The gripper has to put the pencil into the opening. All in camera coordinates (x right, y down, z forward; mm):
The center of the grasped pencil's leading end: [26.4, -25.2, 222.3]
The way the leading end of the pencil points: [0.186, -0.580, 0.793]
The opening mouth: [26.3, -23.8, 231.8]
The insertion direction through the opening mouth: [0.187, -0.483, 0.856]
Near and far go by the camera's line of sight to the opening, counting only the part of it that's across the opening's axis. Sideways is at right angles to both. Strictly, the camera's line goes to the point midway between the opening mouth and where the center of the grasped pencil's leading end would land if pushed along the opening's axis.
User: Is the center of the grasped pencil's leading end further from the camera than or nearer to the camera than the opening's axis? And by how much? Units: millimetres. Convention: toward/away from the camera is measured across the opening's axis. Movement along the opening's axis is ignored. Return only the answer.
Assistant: 6.1 mm nearer
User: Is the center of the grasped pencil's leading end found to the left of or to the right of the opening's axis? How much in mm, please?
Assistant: 0.7 mm right
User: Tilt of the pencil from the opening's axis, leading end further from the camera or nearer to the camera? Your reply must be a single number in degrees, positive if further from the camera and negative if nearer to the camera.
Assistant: -6.6
